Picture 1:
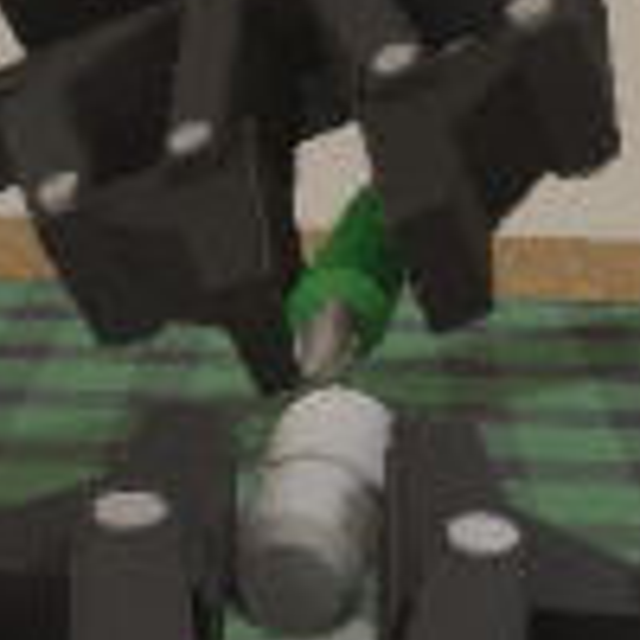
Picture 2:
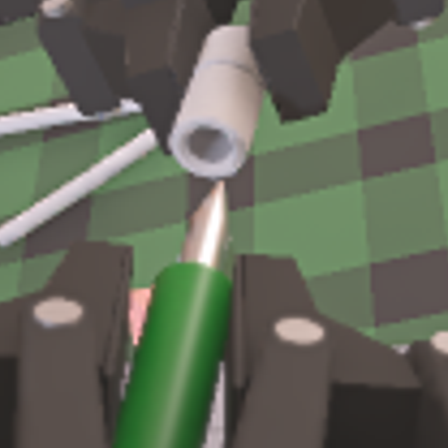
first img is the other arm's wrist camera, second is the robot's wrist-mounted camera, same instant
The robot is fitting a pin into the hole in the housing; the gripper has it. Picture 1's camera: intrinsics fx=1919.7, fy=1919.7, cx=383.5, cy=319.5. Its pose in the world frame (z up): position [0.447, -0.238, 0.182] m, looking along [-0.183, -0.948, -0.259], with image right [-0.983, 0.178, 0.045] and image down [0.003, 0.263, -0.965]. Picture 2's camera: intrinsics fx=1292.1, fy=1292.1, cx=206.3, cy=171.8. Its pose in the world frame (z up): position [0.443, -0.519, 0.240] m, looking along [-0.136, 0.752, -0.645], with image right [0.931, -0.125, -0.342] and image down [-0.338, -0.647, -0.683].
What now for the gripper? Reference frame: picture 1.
Swing the pin's tail end 4 degrees nearer to the camera, pivoting on its leading end. Move the pin 5 mm to the right. Then guide it straight in.

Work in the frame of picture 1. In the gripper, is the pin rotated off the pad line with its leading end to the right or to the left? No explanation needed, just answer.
Left
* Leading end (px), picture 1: x=308, y=376
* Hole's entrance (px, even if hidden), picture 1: x=340, y=444
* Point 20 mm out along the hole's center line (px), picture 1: x=372, y=352
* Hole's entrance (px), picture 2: x=208, y=149
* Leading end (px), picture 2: x=220, y=182
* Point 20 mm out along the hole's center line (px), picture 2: x=175, y=250
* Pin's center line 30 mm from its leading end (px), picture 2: x=175, y=372
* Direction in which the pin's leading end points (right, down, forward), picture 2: [0.17, -0.69, 0.71]
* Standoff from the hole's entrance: 10 mm
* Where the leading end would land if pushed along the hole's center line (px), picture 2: x=235, y=135
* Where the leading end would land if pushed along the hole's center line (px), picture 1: x=288, y=423

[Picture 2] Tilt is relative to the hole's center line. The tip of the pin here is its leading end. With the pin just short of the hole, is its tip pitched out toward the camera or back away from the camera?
Out toward the camera
